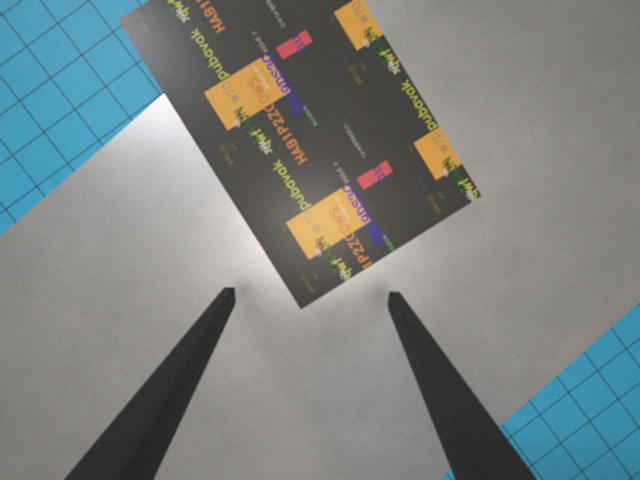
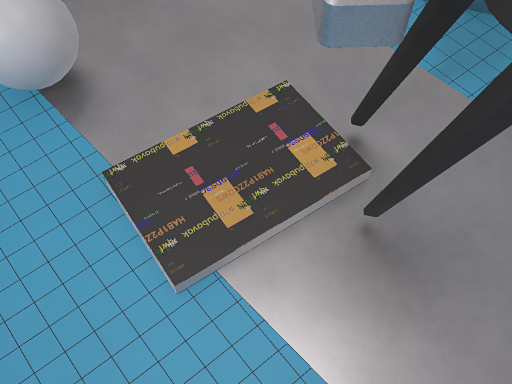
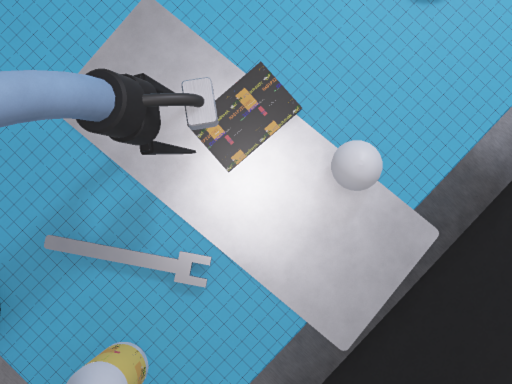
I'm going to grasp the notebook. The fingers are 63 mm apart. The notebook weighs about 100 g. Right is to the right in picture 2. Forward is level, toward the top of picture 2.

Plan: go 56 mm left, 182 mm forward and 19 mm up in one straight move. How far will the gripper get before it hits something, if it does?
About 19 mm
